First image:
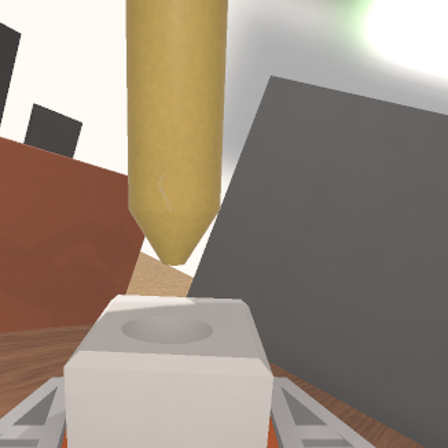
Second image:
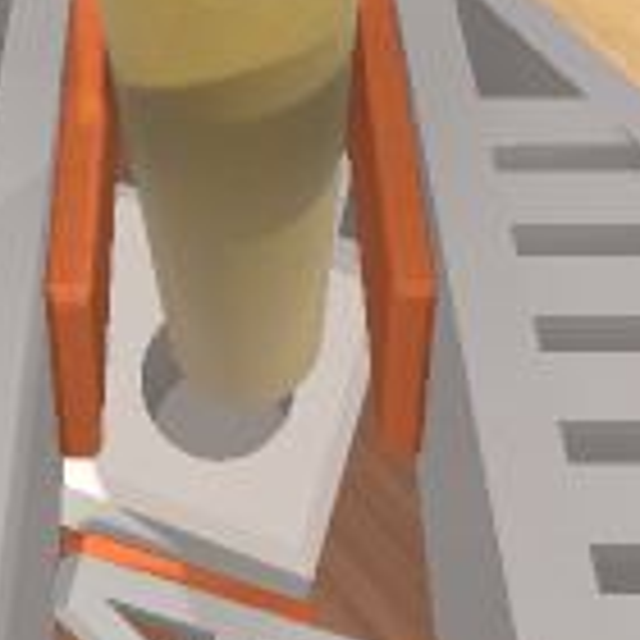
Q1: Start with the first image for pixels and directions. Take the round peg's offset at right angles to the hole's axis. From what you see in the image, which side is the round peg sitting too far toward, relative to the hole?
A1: The right
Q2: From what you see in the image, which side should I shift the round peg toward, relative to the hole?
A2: The left
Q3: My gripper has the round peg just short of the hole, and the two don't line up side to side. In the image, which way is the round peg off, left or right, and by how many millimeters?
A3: Right, 0.6 mm
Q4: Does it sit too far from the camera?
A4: No.
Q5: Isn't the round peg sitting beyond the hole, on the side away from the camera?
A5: No
